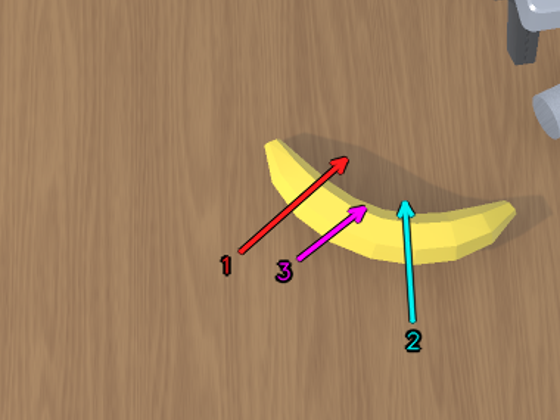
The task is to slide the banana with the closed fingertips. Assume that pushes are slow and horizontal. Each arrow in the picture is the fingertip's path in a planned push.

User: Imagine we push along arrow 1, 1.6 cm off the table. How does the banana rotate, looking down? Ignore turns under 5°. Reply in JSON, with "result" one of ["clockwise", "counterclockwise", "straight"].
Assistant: {"result": "clockwise"}
